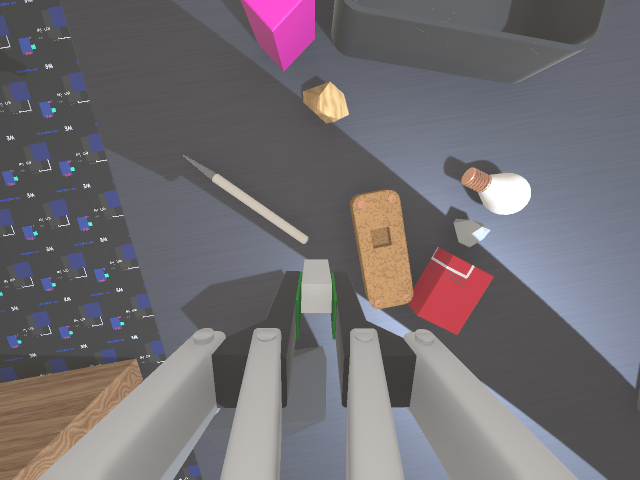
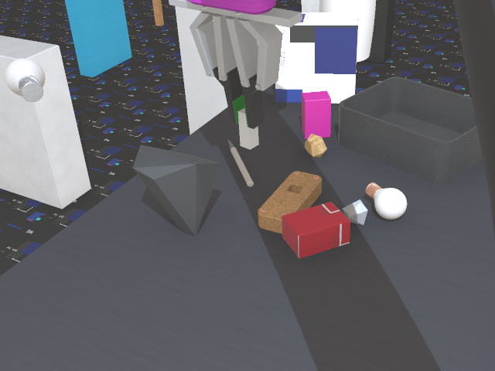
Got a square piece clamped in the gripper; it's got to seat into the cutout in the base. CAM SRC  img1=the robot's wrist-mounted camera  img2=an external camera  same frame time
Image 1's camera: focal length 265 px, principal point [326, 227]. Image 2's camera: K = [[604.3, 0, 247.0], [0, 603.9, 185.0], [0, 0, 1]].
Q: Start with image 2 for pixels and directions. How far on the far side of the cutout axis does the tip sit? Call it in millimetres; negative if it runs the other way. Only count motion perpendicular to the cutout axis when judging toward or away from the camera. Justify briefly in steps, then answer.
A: Image 2: tip at [249, 145], cutout at [295, 188]
Image 1: tip at [316, 270], cutout at [381, 237]
Let g be the gap along the axis, d the offset away from image 2's camera, and s the offset to the right in image 2
s ≈ -38.0 mm
In image 2 it looks 38.1 mm out along the axis: 0.84 g + 0.54 d + 0.02 s = 38.1
In image 1 it looks -14.5 mm out along the axis: 0.31 g - 0.93 d + 0.21 s = -14.5
Solving: g = 34.4 mm, d = 18.5 mm
So: +18.5
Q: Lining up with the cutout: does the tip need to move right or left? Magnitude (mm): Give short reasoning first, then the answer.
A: Tip at [249, 145], cutout at [295, 188]
Gap along the axis ≈ 34.4 mm
Pushed straight in, it lands at [251, 178]
Its miss has a component of 43.0 px left
Scale that way ≈ 1.13 px/mm
Offset = 43.0 / 1.13 = 38.1 mm
So: right, 38.1 mm
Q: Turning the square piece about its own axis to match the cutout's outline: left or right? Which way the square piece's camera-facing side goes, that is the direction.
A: right
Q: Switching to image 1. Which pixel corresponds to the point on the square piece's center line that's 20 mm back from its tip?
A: [316, 285]
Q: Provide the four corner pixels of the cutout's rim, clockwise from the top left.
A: [370, 230], [389, 227], [392, 245], [373, 248]
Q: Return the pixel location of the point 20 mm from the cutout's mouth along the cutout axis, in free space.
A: [390, 245]
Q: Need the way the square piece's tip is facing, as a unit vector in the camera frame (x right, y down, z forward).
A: [-0.04, -0.16, 0.99]
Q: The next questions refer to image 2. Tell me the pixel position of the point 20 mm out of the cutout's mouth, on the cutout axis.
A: [294, 168]
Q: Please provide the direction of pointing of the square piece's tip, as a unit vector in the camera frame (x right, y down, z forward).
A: [0.05, 0.85, 0.53]
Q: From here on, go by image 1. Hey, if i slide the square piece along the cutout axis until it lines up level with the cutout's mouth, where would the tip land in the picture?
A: [315, 253]
